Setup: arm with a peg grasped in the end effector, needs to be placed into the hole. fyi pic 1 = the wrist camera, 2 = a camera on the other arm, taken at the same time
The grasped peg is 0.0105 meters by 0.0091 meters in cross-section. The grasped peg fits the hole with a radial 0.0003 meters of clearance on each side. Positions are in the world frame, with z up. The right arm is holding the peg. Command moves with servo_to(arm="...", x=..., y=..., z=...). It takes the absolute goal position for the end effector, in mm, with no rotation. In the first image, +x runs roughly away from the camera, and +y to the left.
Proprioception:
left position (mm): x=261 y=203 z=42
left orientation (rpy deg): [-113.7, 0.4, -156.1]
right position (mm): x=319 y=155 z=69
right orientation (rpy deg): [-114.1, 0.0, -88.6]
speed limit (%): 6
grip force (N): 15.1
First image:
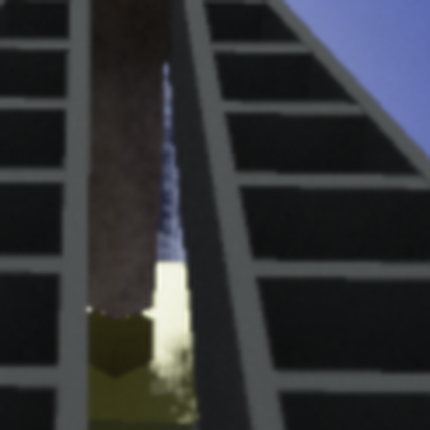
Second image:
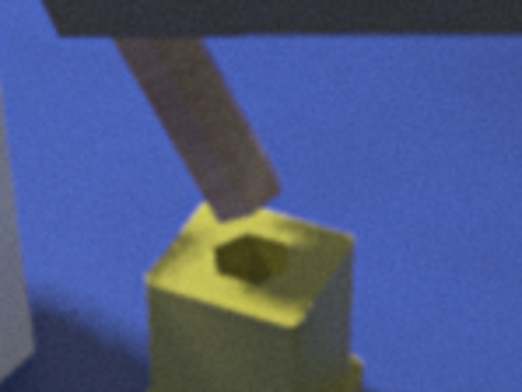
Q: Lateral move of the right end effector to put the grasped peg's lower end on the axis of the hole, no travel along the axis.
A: servo_to(arm="right", x=319, y=155, z=69)
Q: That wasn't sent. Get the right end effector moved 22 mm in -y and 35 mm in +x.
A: servo_to(arm="right", x=354, y=133, z=69)
